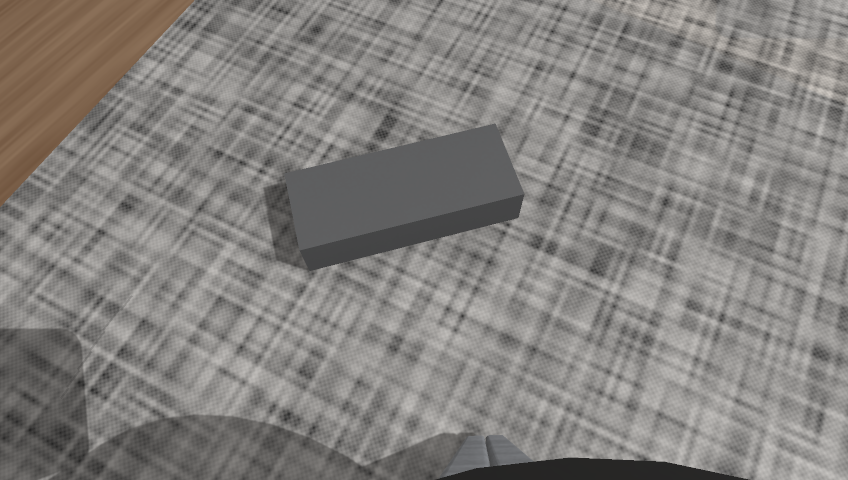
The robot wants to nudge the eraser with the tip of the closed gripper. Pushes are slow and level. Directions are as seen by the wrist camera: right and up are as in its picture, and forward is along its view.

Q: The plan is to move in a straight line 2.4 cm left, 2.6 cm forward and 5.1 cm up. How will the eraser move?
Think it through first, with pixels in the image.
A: The push goes from (485, 454) to (375, 204).
In the image, it goes mostly up.
The center of mass is at (403, 196).
The push's line passes left of the center of mass.
Pushing up, left of the center of mass, turns it clockwise.
Answer: It slides, and turns clockwise by about 25° (seen from above).

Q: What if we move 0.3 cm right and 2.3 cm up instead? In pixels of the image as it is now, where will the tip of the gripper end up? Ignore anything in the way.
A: (498, 339)
